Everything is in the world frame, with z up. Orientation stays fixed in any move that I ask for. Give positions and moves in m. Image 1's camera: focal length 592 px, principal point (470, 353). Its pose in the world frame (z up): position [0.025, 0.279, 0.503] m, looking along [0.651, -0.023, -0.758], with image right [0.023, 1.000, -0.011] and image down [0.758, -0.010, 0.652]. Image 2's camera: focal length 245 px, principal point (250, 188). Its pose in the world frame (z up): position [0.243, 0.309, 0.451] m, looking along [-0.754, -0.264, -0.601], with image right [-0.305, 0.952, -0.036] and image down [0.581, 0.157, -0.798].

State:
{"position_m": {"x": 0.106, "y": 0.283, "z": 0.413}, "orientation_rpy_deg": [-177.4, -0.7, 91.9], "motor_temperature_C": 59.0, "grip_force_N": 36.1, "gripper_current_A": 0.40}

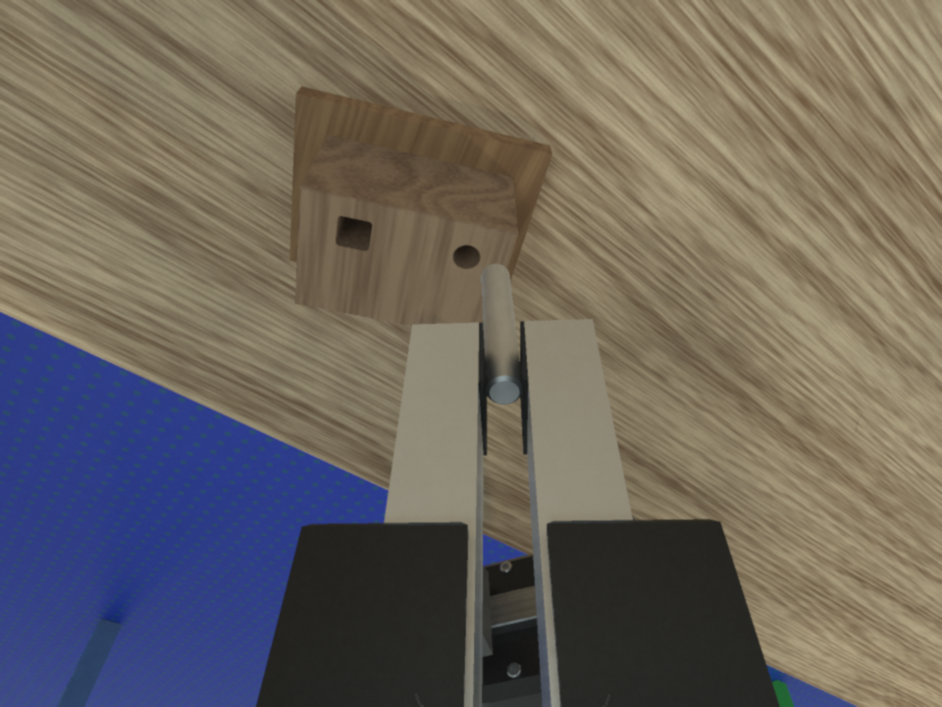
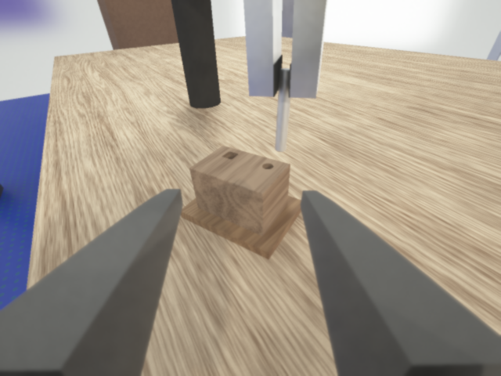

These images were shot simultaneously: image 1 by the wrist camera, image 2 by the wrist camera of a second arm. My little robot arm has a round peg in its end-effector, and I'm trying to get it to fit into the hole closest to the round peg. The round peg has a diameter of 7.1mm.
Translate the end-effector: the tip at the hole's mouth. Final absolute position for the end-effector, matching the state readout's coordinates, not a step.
{"x": 0.108, "y": 0.275, "z": 0.401}
